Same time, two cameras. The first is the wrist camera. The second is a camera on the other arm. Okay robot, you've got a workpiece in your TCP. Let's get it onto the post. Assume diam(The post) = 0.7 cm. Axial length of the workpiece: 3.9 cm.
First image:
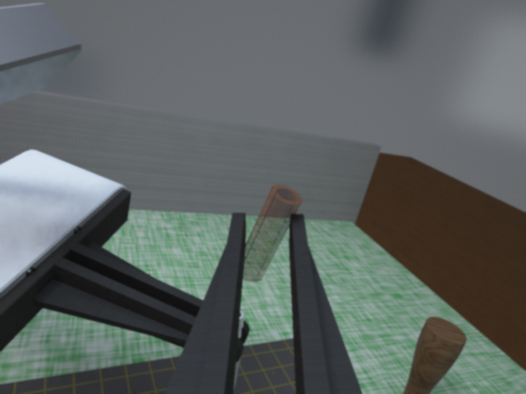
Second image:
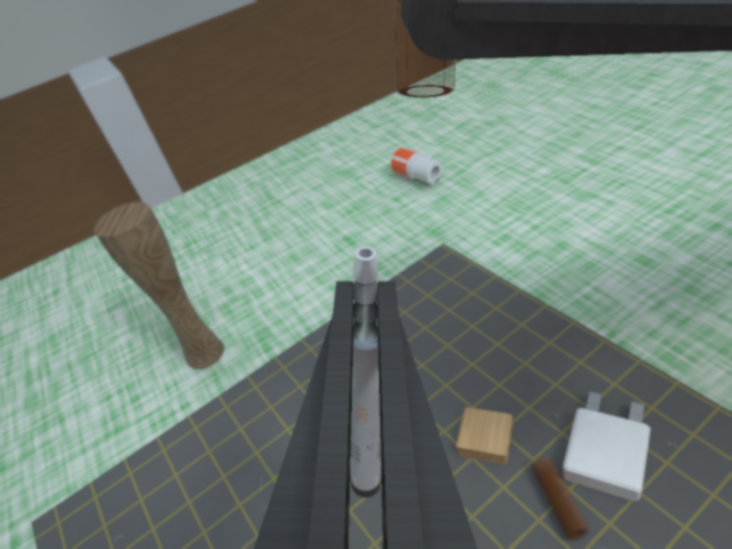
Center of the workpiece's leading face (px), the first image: (249, 271)

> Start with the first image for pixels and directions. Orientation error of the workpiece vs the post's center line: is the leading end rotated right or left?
Left
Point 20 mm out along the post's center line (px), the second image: (365, 183)
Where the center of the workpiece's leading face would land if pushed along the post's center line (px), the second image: (413, 245)
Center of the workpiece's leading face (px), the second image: (425, 91)

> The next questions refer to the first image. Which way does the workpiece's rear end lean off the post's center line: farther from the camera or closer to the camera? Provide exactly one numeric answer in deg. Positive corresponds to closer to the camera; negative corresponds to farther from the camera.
-1.5

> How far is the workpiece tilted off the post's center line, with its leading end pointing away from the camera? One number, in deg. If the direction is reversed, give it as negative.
-1.5
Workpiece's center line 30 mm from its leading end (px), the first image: (277, 213)

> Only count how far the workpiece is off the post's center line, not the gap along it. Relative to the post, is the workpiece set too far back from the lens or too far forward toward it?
Too far forward toward the lens, 12.3 mm.

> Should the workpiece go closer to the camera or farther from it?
Farther
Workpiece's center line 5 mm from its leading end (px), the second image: (425, 64)
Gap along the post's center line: 39.9 mm
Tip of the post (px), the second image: (365, 253)
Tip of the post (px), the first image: (238, 314)
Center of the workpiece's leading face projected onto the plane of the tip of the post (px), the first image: (236, 336)
